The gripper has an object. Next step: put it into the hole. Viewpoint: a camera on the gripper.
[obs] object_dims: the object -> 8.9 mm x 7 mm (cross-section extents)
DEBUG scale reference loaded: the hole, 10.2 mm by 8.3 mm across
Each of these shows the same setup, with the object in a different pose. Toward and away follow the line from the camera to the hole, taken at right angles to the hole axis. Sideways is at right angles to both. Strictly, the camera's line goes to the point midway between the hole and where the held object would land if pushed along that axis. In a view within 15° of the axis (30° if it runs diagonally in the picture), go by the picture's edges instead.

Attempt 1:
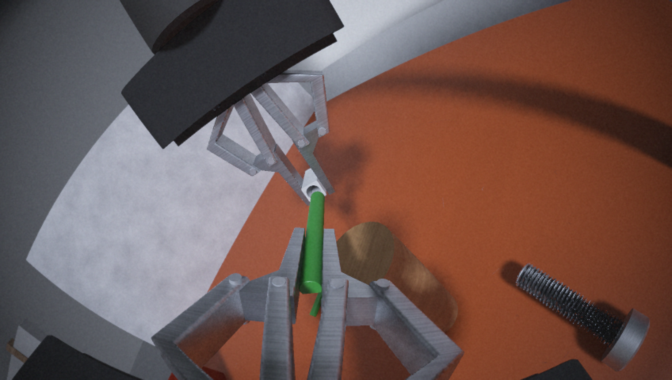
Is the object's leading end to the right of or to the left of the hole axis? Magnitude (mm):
Right, 3.0 mm
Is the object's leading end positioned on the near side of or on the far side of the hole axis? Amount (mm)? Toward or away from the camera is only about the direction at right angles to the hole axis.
Near side, 3.1 mm
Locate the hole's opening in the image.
[313, 192]
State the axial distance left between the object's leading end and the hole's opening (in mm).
13.6 mm

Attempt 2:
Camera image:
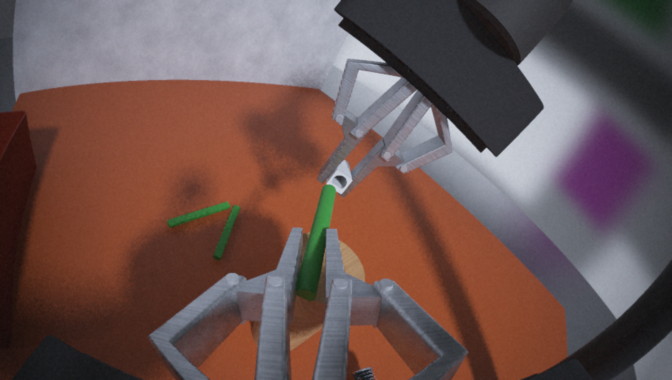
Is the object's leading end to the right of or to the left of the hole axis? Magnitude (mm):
Left, 6.8 mm
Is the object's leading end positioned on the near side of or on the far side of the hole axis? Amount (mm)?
Near side, 0.4 mm
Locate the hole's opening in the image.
[339, 182]
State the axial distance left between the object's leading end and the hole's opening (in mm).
12.5 mm

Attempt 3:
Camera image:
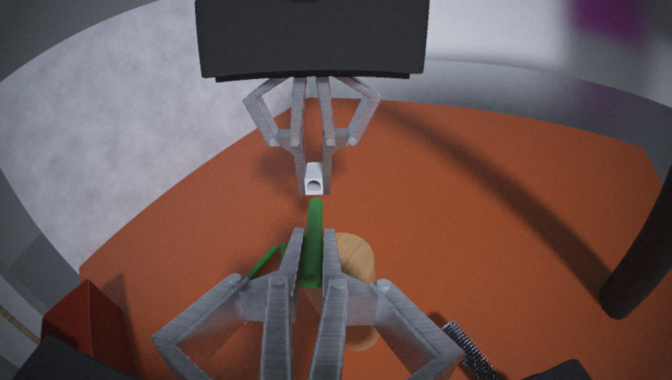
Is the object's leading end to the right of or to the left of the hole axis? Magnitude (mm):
Right, 2.1 mm
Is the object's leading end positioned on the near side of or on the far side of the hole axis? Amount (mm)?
Far side, 0.5 mm
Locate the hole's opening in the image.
[313, 186]
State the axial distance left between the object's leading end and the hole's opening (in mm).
24.2 mm

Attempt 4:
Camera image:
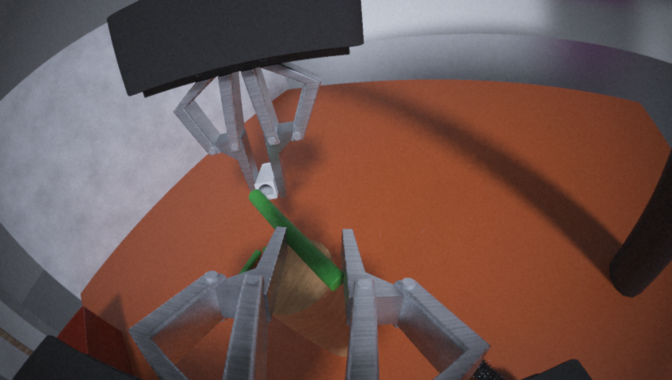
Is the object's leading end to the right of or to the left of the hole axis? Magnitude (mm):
Left, 5.7 mm
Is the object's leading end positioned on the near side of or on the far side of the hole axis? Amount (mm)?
Near side, 2.5 mm
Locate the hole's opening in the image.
[265, 191]
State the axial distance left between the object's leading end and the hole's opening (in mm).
13.7 mm
